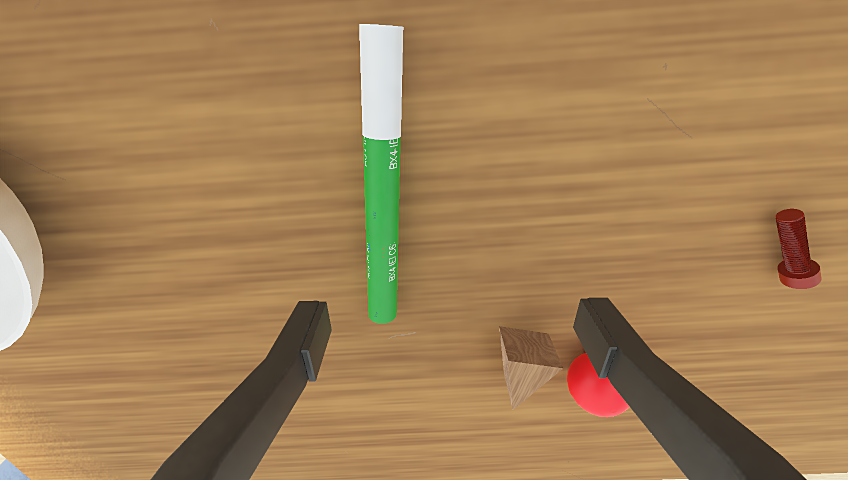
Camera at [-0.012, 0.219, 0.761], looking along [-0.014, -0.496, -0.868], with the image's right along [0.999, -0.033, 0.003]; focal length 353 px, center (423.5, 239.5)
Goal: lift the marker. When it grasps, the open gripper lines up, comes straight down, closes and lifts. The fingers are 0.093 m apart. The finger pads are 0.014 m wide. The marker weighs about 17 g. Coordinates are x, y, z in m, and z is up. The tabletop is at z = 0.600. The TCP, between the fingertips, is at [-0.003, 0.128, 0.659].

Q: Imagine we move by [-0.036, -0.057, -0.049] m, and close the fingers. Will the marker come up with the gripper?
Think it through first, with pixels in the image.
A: Open fingertips: [303, 334] and [464, 332]
Their height above the table: 0.010 m
Way in: clear.
Between the pads: nothing. They close 0.005 m to the side of it.
Answer: No.

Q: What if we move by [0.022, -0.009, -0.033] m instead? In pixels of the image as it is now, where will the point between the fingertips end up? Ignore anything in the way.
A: [493, 280]

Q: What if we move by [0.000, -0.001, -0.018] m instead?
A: [449, 286]

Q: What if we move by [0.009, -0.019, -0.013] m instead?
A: [471, 326]

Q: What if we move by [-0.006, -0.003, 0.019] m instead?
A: [439, 358]
